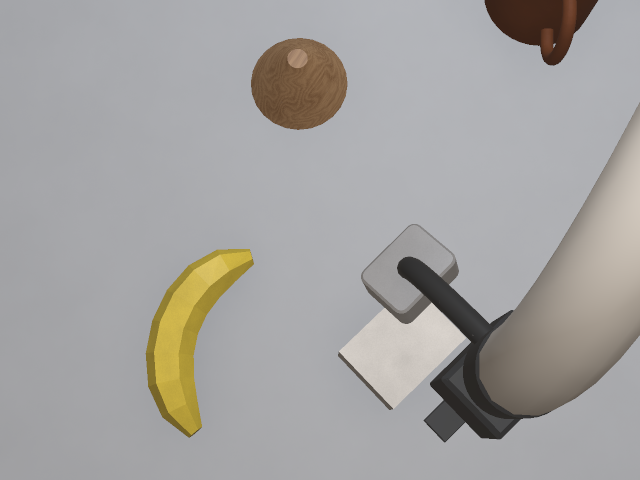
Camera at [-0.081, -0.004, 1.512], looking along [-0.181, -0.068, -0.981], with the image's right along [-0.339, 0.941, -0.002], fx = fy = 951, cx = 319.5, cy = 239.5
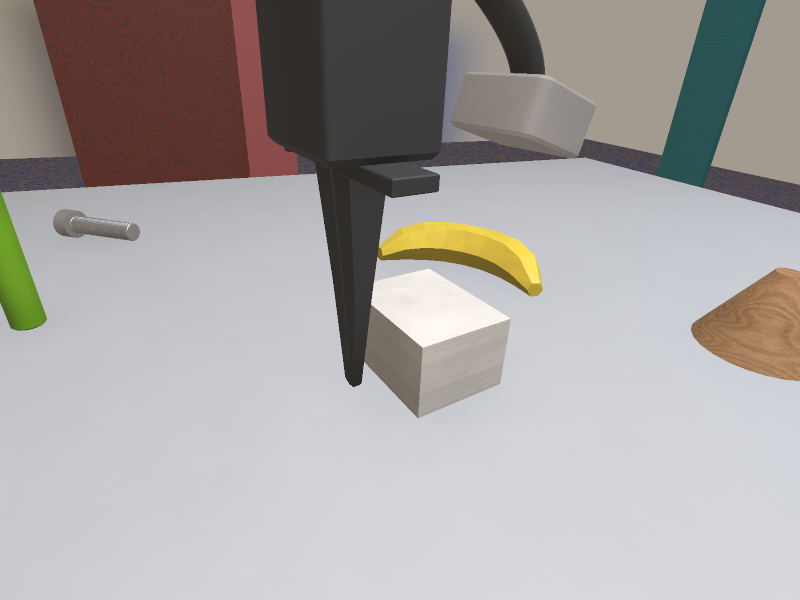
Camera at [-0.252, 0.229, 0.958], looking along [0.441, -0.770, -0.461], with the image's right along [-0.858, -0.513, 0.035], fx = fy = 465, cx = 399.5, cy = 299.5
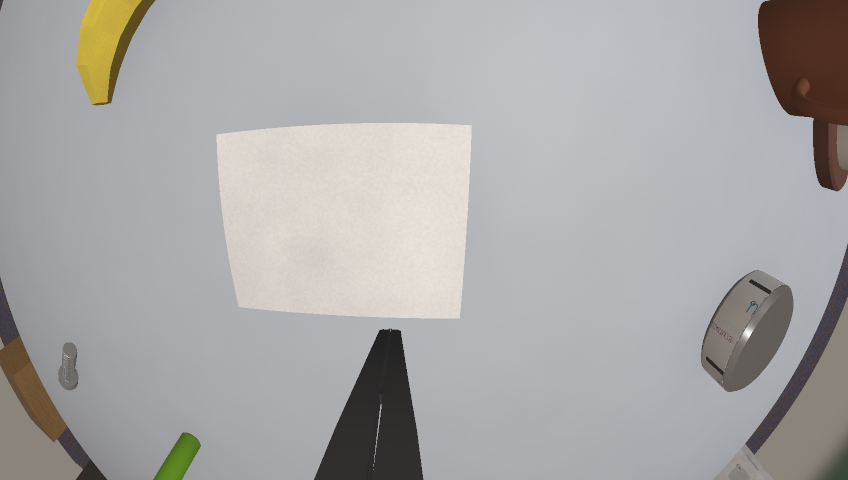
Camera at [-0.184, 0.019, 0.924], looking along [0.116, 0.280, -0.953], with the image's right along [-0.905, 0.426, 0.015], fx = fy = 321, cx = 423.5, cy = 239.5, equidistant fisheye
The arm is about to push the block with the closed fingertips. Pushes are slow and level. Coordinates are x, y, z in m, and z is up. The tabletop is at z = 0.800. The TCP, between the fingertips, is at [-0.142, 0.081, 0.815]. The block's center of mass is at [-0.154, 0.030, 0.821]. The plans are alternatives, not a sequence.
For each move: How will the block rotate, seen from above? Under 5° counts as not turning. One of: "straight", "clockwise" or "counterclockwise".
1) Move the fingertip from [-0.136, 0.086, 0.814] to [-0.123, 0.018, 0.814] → clockwise
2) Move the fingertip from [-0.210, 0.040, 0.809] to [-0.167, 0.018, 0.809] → counterclockwise
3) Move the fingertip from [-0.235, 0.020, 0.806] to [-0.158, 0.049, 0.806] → clockwise
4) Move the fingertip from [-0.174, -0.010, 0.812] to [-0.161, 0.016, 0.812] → straight
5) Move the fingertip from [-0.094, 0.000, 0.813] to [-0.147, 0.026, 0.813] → straight
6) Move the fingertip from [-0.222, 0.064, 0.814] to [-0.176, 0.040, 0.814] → straight
